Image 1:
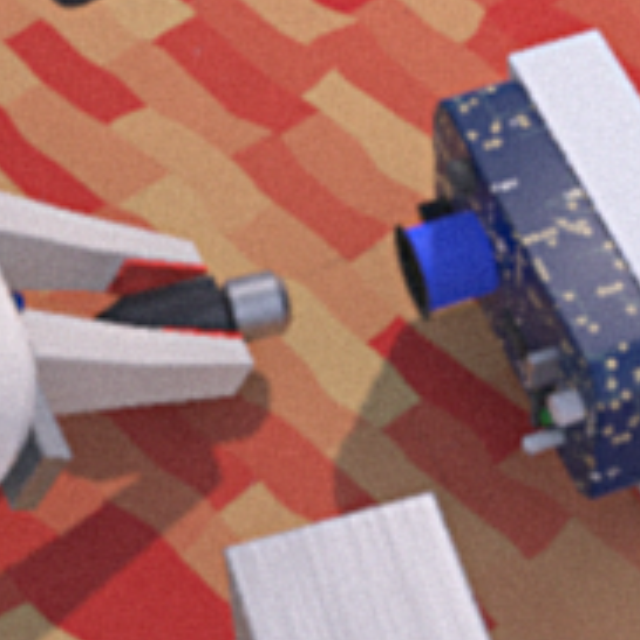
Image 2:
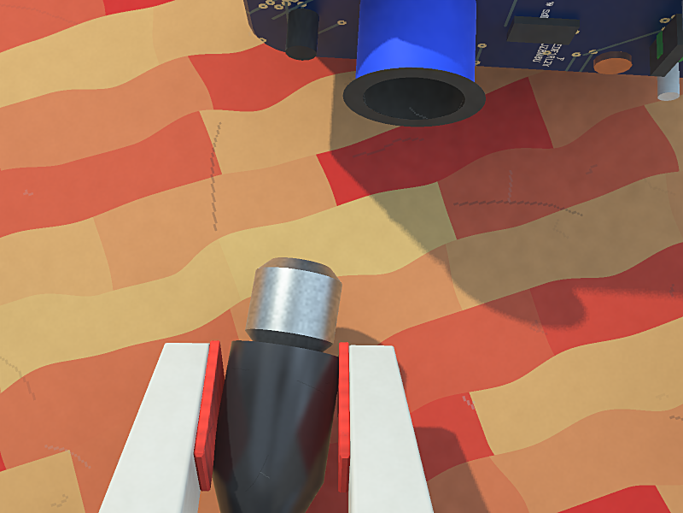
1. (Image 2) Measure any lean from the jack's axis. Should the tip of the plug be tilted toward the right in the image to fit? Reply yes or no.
no
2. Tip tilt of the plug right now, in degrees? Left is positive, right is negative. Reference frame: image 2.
-5.1°
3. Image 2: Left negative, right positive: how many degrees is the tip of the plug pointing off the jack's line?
5.1°
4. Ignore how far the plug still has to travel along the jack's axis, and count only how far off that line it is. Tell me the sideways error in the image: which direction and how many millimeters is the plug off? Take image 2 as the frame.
Left, 15.8 mm
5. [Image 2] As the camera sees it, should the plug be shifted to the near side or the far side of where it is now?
the near side
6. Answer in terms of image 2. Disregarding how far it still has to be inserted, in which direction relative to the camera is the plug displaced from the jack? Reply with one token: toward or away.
away
